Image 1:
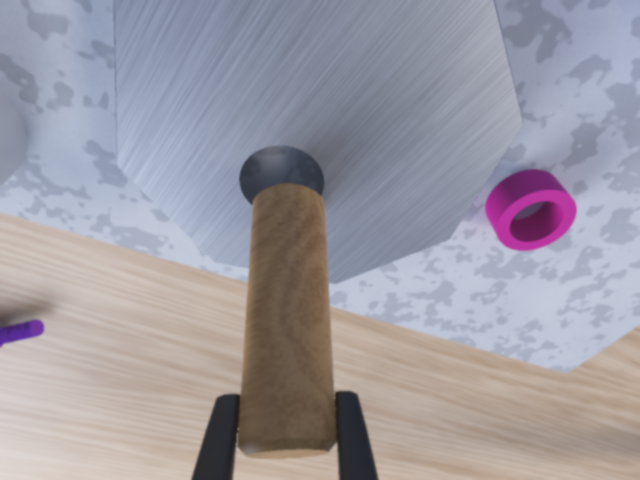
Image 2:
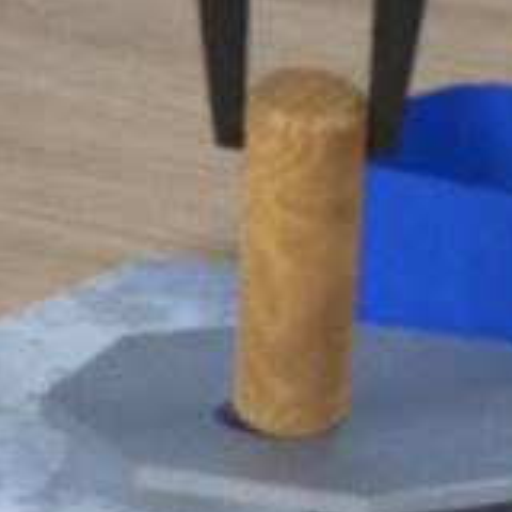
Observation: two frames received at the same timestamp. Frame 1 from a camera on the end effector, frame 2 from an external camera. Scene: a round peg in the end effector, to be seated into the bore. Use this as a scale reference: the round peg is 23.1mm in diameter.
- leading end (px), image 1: (289, 202)
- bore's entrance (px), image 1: (282, 183)
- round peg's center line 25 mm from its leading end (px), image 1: (288, 270)
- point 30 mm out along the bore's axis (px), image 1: (277, 245)
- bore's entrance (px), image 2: (280, 415)
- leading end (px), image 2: (290, 410)
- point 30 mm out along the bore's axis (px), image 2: (286, 274)
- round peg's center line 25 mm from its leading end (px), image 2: (295, 307)
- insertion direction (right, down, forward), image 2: [-0.05, 0.93, 0.36]
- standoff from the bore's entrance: 3 mm
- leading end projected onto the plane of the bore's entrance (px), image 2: (289, 424)
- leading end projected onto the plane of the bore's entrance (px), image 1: (289, 197)

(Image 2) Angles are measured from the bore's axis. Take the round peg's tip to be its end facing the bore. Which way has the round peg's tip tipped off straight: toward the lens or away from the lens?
Away from the lens, by 17°.

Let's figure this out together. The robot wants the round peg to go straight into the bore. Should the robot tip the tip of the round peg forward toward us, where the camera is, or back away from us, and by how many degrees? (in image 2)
Forward toward us, 17 degrees.

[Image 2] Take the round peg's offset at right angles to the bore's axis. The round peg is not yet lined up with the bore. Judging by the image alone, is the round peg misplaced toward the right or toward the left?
Toward the right

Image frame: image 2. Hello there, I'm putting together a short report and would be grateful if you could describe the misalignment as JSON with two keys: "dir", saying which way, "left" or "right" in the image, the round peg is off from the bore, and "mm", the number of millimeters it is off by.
{"dir": "right", "mm": 2}

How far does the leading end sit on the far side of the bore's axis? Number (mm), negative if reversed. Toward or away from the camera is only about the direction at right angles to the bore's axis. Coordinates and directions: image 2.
-5

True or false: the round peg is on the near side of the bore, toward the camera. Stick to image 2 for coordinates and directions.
True

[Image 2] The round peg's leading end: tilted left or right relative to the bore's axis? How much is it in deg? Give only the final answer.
0 degrees

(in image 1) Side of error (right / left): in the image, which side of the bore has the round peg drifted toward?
Right

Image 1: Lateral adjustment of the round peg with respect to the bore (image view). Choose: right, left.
Left
